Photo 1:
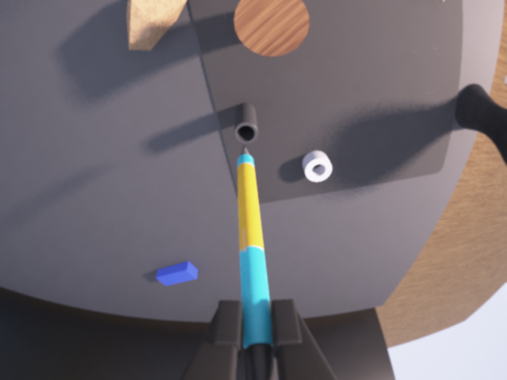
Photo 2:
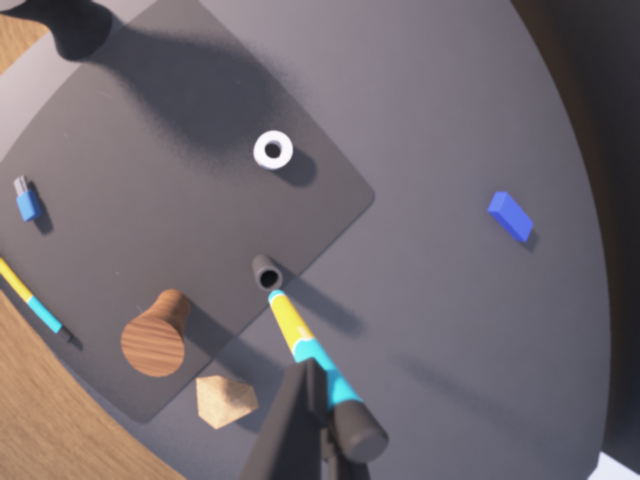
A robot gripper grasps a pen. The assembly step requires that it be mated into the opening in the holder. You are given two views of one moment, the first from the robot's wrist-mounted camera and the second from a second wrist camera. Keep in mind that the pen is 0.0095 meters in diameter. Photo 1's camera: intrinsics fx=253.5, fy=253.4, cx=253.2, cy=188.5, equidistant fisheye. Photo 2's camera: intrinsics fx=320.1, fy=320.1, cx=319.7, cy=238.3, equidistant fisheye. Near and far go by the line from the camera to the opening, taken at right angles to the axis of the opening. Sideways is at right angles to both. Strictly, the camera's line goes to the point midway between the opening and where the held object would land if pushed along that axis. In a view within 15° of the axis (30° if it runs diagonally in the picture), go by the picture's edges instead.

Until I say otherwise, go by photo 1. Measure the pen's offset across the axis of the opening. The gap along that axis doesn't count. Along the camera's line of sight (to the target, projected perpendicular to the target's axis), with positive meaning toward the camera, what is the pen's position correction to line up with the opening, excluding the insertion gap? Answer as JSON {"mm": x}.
{"mm": -1.1}
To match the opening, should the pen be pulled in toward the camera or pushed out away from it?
Pushed out
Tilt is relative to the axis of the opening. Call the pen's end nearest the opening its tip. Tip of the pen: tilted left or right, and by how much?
Left by 2°
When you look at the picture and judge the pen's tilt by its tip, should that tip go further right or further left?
The tip should go further right.
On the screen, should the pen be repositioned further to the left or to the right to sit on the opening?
It should be repositioned further to the right.
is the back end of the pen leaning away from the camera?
yes
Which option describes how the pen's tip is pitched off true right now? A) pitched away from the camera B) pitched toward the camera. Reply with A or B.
B
